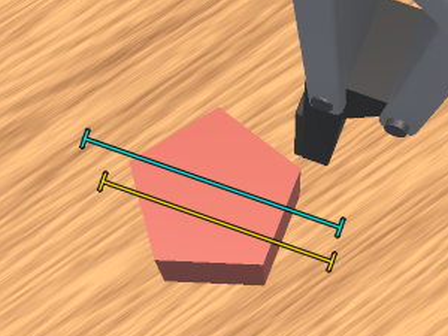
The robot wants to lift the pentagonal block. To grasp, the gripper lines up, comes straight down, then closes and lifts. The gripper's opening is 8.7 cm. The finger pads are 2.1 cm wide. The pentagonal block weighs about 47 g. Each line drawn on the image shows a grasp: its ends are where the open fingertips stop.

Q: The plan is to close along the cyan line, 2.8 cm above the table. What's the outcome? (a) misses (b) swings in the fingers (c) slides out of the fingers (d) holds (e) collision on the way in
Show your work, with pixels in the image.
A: Open fingertips: (84, 138) and (340, 227)
Way in: clear.
Between the pads: nothing. They close 0.2 cm short of it.
Answer: a
